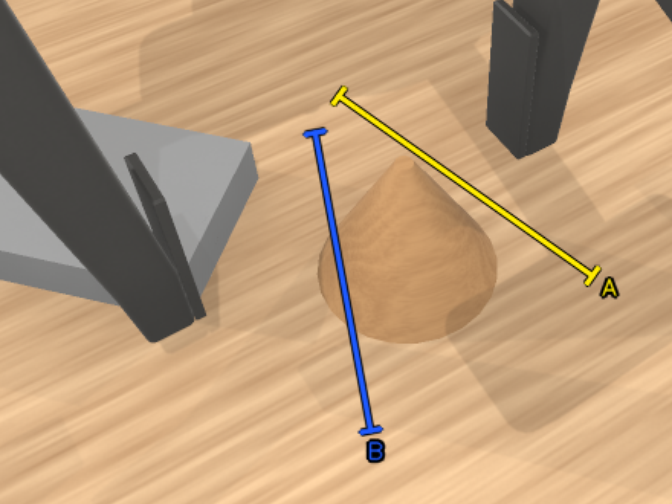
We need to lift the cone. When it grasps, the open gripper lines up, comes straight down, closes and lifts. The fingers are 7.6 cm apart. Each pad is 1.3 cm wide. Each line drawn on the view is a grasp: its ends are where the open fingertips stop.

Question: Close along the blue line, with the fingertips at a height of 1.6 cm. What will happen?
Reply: A finger catches its edge, and pushes it aside.
